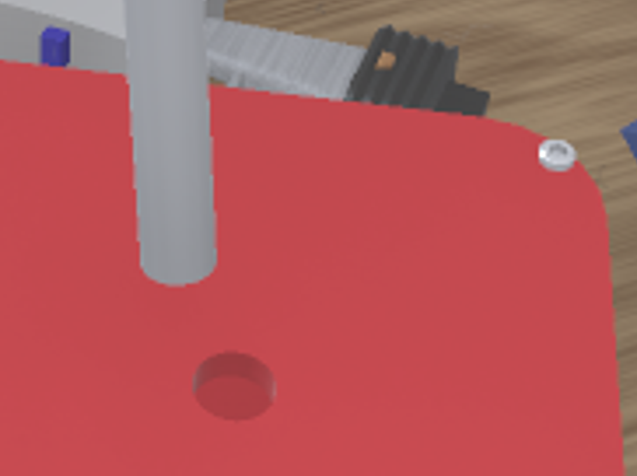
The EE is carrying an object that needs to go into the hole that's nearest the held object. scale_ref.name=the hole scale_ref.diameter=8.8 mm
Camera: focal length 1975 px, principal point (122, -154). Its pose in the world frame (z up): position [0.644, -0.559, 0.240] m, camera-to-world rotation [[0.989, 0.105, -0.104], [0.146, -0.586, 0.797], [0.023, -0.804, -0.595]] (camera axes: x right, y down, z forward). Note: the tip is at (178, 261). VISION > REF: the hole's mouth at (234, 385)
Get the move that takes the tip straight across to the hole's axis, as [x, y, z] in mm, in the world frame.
[7.0, -6.3, 0.0]

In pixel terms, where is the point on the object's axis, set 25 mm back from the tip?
(166, 53)

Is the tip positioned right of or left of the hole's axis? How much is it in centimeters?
left, 0.7 cm

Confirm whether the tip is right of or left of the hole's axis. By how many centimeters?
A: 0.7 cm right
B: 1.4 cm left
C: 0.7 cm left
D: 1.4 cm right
C

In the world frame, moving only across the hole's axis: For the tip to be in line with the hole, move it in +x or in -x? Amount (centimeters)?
+x, 0.7 cm

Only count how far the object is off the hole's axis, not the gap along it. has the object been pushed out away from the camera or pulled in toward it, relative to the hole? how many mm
pushed out away from the camera, 7 mm

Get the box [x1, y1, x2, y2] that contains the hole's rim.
[192, 352, 276, 420]

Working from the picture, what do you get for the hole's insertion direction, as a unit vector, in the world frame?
[0.00, 0.00, -1.00]

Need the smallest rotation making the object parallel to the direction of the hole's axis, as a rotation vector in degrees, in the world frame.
[11, 6, 0]

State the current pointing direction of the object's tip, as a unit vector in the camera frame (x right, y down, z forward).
[0.06, 0.91, 0.42]

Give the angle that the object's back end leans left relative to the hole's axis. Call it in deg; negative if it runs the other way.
6

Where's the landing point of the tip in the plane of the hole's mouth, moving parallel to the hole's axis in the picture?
(174, 329)

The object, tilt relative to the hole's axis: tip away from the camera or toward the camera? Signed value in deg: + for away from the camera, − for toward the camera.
-11

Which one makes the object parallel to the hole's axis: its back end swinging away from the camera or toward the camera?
toward

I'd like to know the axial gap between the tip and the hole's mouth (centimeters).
1.1 cm

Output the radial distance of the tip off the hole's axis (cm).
0.9 cm
